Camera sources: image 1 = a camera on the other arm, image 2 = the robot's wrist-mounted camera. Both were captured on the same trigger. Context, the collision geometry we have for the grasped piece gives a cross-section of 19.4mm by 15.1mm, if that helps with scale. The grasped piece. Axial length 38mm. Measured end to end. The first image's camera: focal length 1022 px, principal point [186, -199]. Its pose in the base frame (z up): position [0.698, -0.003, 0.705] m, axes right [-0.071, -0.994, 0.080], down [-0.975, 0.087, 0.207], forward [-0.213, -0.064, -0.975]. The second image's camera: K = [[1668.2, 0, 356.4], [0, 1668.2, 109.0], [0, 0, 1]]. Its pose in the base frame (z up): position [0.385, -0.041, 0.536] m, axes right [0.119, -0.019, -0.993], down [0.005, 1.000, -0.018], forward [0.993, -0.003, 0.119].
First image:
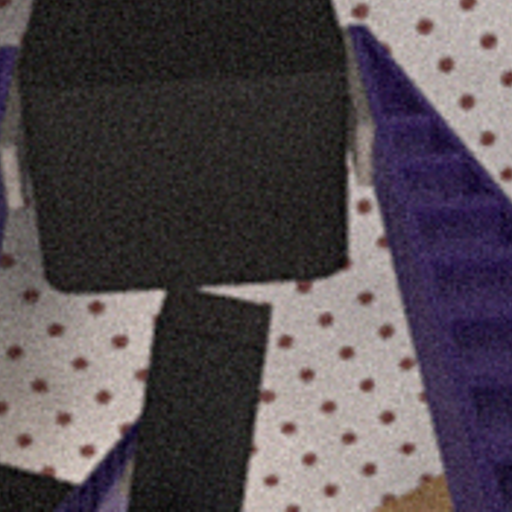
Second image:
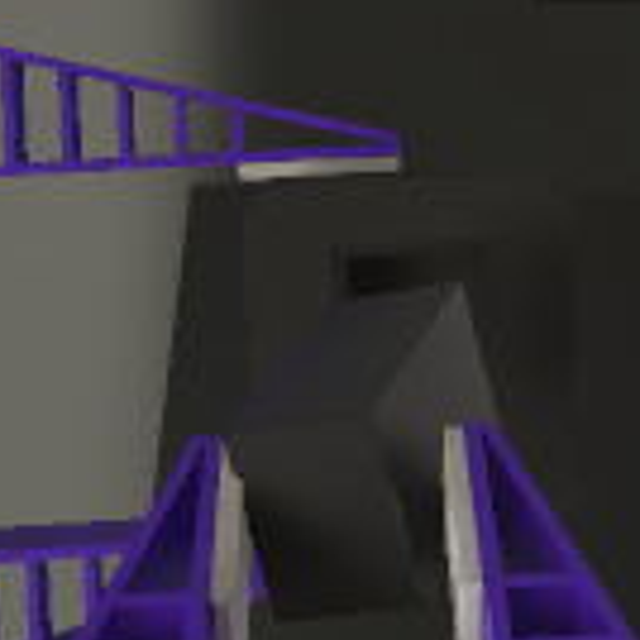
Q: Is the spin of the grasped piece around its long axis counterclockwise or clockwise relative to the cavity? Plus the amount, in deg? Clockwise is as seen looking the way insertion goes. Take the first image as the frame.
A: Counterclockwise, 10°
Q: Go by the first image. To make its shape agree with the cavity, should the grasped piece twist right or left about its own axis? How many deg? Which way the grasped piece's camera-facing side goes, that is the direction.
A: Right, 10°
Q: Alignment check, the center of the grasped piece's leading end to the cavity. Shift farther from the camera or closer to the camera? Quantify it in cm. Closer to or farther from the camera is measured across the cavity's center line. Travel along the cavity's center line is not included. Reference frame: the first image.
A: Farther, 0.1 cm
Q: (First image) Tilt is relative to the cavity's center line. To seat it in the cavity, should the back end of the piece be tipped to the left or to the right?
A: right
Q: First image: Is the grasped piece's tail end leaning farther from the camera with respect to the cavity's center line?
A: No
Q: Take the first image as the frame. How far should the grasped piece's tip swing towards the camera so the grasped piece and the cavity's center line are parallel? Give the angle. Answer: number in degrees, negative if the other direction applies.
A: 16
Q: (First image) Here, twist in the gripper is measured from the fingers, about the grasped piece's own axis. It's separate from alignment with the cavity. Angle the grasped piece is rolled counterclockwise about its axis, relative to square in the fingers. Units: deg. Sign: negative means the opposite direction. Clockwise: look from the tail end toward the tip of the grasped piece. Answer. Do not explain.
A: 12
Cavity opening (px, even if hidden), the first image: [206, 189]
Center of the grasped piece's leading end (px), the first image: [215, 314]
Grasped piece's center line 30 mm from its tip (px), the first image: [190, 479]
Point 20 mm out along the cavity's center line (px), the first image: [213, 284]
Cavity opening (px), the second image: [416, 340]
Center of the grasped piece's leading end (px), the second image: [419, 372]
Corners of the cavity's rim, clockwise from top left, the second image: [343, 258], [480, 251], [489, 422], [352, 429]
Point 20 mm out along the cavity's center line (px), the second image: [422, 364]
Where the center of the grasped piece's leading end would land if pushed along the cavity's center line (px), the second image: [412, 340]
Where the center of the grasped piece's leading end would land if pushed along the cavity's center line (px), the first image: [207, 191]
